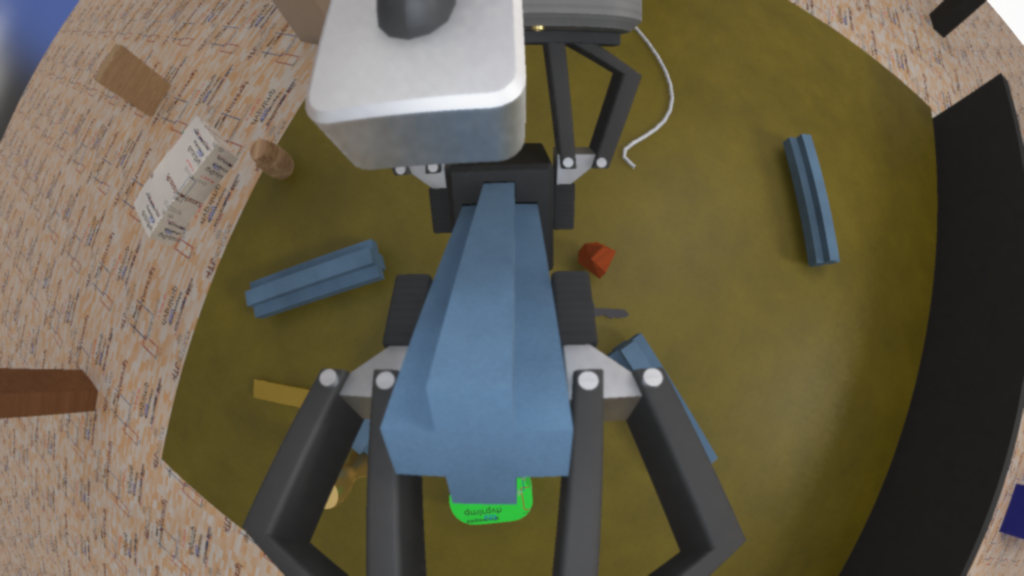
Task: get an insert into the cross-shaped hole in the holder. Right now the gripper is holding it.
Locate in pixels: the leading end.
(500, 218)

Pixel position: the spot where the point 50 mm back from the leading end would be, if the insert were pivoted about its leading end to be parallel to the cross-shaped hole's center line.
(495, 266)

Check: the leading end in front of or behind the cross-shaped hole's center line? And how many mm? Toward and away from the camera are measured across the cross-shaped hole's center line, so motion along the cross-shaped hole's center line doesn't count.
0.0 mm

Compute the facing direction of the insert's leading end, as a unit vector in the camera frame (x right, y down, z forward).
[0.01, -0.46, 0.89]

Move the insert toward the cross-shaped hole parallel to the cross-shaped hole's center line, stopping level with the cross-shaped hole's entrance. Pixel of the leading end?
(500, 217)

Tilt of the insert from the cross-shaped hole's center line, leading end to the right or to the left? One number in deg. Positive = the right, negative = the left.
0

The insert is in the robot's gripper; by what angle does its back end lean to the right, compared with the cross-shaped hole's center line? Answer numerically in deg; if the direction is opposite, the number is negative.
0
